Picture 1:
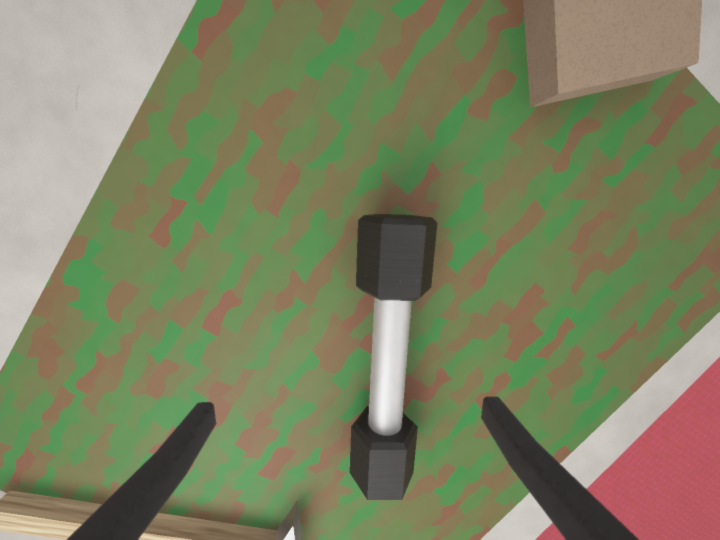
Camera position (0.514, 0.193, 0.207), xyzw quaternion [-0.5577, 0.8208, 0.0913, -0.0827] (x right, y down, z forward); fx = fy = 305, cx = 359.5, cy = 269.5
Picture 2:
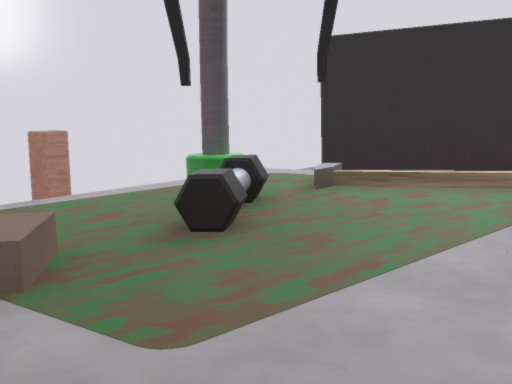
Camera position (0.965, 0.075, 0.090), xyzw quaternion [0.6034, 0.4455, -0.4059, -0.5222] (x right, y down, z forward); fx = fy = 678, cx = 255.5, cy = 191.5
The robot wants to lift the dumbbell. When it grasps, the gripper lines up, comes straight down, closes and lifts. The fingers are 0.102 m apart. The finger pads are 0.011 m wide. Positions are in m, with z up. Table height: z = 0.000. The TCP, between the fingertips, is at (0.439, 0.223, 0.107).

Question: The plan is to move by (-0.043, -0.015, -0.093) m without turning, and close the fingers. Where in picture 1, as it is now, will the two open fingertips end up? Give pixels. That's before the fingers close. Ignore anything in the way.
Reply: (319, 362) and (462, 360)

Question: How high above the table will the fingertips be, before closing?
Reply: 0.014 m

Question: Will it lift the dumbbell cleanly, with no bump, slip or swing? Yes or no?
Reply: Yes

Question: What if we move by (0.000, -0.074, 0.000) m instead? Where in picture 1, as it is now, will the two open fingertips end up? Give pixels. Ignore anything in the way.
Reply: (399, 346) and (671, 342)

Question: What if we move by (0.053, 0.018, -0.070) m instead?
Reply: (194, 263) and (374, 262)

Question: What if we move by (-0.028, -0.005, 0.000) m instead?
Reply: (259, 464) and (511, 457)

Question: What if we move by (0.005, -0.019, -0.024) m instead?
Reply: (269, 353) and (495, 349)
